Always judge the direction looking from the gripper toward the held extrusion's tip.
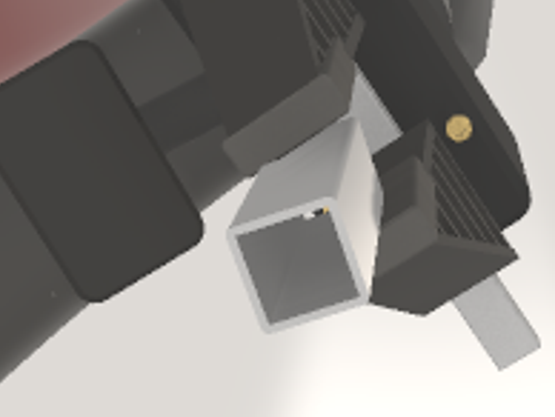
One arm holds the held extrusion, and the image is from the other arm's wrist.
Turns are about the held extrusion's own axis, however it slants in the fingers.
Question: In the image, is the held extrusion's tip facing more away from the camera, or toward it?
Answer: toward
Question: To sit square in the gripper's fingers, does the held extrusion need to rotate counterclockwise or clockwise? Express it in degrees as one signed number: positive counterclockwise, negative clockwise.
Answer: -15
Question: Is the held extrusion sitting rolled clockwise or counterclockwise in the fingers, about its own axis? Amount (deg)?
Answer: counterclockwise, 15 degrees
